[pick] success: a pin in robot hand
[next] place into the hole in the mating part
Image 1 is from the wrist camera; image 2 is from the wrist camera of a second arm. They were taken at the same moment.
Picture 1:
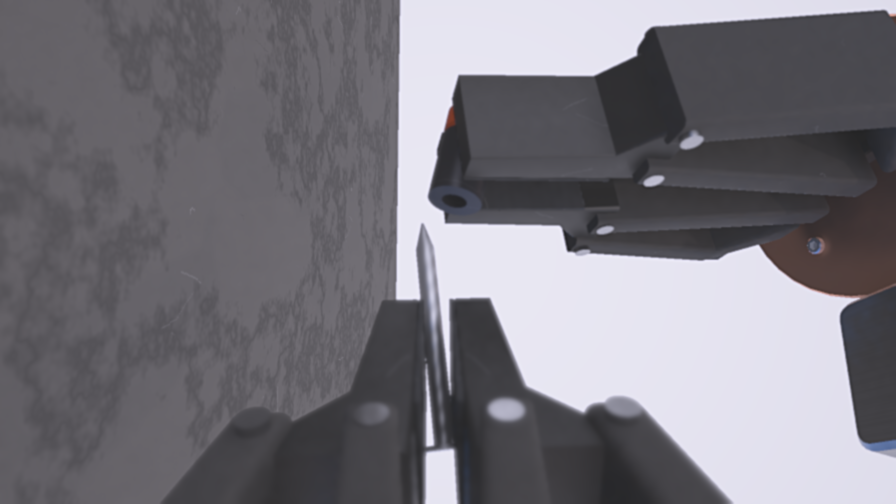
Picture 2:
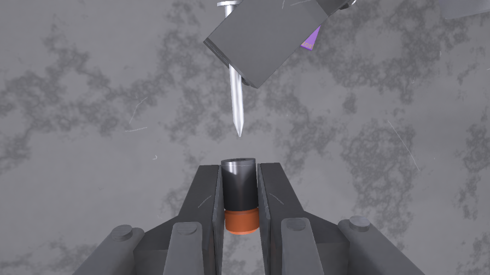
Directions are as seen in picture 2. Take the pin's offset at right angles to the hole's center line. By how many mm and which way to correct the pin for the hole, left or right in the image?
1.3 mm left

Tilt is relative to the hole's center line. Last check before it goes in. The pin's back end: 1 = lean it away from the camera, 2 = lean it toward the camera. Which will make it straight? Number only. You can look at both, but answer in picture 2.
1

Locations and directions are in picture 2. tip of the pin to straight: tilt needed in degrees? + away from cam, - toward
-18°

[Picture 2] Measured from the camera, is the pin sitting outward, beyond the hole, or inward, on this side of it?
Outward

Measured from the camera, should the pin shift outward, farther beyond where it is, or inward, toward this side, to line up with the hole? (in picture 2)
Inward

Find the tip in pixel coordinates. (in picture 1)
(422, 223)

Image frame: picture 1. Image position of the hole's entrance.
(454, 201)

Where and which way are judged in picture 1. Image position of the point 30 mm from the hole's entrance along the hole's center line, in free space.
(428, 320)

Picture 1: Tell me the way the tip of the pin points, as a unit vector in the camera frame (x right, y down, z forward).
[-0.11, -0.92, 0.37]

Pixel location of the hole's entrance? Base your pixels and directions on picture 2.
(238, 159)

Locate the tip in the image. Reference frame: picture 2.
(239, 136)

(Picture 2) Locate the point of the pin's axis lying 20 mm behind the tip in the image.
(236, 86)

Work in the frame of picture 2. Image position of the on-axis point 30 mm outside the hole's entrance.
(232, 79)

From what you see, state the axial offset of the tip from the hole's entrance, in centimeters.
0.85

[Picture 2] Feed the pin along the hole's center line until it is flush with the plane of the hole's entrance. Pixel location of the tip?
(241, 158)

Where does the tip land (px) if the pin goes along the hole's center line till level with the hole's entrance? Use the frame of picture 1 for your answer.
(430, 192)
